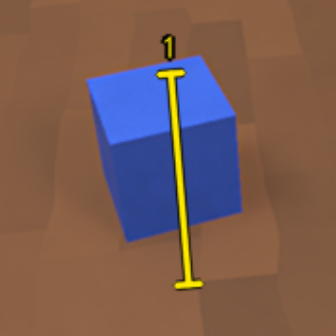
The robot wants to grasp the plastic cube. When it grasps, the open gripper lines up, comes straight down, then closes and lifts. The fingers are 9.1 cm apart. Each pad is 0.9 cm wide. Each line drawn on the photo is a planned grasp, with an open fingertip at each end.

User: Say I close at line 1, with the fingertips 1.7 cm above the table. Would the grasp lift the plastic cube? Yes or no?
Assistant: Yes
